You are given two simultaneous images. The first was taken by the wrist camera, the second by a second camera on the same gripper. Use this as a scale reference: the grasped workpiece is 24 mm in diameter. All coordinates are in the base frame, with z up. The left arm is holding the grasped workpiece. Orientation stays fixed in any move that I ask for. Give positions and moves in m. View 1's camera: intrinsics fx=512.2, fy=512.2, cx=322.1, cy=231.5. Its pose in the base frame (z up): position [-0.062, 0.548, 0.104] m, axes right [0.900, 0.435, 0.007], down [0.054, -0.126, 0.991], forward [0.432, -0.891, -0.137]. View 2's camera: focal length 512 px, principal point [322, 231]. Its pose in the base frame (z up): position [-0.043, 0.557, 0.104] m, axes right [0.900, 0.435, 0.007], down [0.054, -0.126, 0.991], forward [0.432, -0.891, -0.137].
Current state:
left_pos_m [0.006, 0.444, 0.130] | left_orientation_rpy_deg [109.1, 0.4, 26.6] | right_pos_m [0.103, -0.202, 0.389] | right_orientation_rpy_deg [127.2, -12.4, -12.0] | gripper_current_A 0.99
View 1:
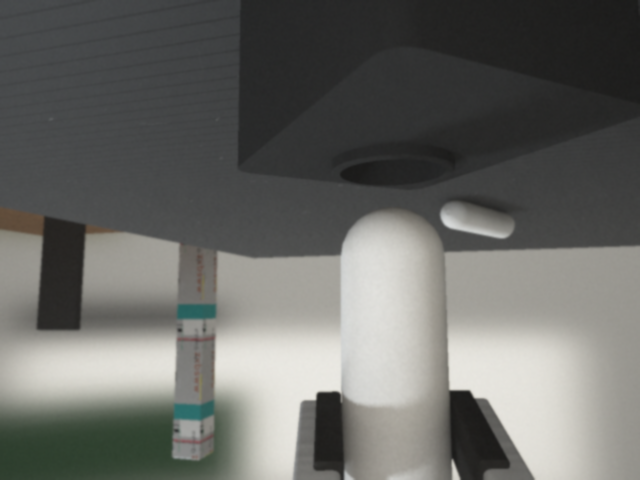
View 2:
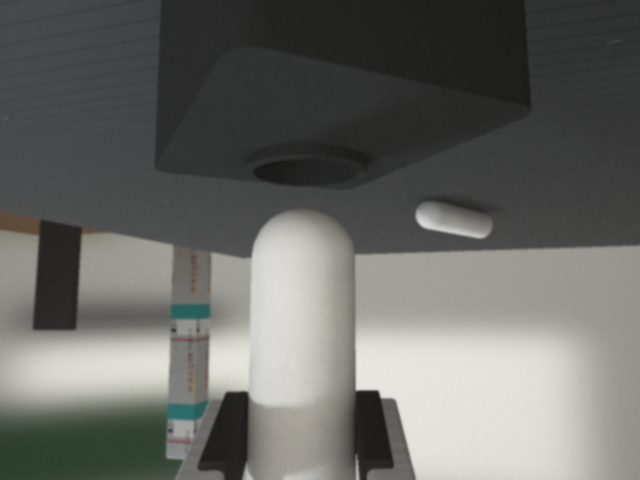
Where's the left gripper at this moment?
[0.006, 0.444, 0.130]
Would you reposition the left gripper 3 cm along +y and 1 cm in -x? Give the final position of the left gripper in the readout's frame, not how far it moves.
[-0.004, 0.474, 0.130]
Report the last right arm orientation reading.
[127.2, -12.4, -12.0]
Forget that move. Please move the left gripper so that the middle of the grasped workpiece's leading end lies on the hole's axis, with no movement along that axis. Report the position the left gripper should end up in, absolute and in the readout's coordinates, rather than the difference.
[0.006, 0.444, 0.130]
